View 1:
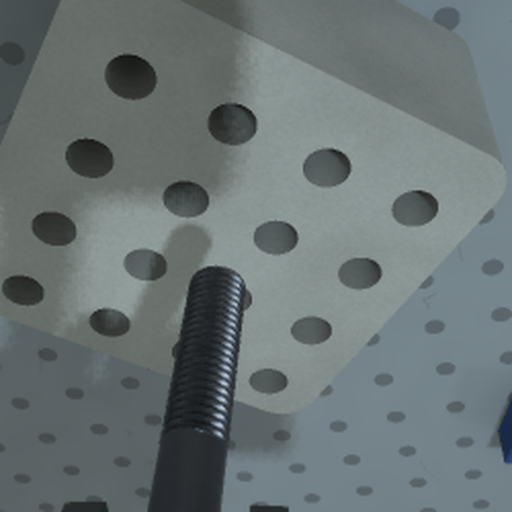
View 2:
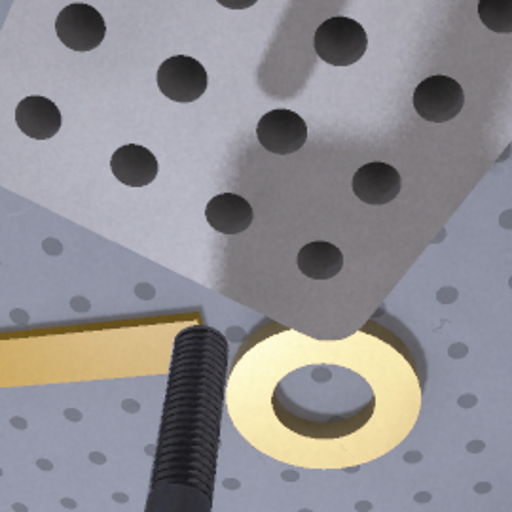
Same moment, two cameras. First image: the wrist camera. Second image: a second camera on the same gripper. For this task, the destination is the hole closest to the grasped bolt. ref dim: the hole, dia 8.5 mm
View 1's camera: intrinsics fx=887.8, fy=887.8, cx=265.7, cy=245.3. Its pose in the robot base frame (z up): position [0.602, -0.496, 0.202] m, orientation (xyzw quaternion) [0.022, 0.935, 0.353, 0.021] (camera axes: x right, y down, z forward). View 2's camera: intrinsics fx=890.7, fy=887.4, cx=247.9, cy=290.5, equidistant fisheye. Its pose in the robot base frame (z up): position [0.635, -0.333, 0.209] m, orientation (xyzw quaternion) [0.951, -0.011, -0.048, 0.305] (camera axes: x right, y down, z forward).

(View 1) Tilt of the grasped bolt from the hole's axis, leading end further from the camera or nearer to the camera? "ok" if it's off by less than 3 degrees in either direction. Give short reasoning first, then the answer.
If it were straight, the grasped bolt would be seen about 44° from end-on
It's seen about 42° from end-on
Its tail end leans 44 - 42 = 2° nearer to the camera, so its leading end points further from the camera
=> ok
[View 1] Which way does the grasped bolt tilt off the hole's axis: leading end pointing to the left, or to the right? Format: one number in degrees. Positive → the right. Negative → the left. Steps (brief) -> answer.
Leading end at (217, 285)
30 mm back along its center line: (191, 462)
If it were straight, that would be at (200, 470)
The difference has a component of 9.5 px to the left
At about 8.89 px/mm, that's 9.5 / 8.89 = 1.1 mm
Its tail end leans asin(1.1 / 30) = 2° that way, so its leading end points to the right
=> +2
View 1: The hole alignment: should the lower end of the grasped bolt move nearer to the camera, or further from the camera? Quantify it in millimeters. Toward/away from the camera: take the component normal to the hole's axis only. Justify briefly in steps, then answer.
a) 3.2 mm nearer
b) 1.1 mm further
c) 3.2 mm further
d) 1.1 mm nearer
View 1: leading end at (217, 285), hole at (232, 124)
View 2: leading end at (201, 344), hole at (229, 213)
Let g be the gap along the axis, d the offset away from view 1's camera, and s the offset to the right in view 1
s ≈ 0.1 mm
In view 1 it looks 22.2 mm out along the axis: 0.56 g + 0.83 d = 22.2
In view 2 it looks 18.8 mm out along the axis: 0.52 g - 0.85 d + 0.06 s = 18.8
Solving: g = 38.0 mm, d = 1.1 mm
=> d
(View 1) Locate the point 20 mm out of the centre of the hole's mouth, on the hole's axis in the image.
(225, 197)
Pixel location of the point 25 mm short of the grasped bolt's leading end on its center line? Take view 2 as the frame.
(181, 483)
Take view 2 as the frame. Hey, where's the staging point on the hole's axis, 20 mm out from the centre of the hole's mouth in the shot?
(215, 278)
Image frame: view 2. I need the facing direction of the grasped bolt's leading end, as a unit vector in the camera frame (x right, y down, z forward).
[0.06, -0.62, 0.78]
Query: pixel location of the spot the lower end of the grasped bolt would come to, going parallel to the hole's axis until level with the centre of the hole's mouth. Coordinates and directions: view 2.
(229, 207)
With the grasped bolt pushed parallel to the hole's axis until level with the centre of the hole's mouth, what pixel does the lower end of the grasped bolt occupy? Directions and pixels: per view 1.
(232, 130)
